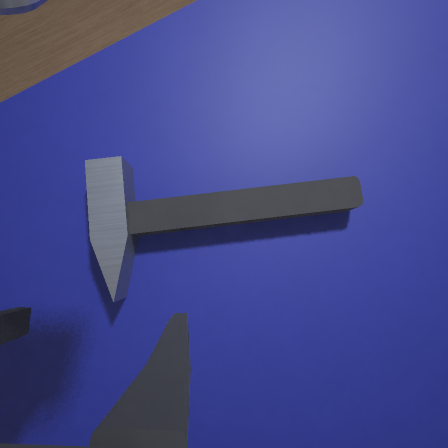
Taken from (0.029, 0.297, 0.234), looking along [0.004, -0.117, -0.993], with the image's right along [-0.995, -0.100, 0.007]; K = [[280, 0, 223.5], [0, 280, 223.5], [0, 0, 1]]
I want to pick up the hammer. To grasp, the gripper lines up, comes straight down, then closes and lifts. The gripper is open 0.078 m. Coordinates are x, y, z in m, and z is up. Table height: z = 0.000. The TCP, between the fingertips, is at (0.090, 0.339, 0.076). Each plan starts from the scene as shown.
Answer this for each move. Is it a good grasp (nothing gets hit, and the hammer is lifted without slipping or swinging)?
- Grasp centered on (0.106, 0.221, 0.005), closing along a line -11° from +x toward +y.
No
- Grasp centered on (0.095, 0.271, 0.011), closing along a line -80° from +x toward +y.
Yes
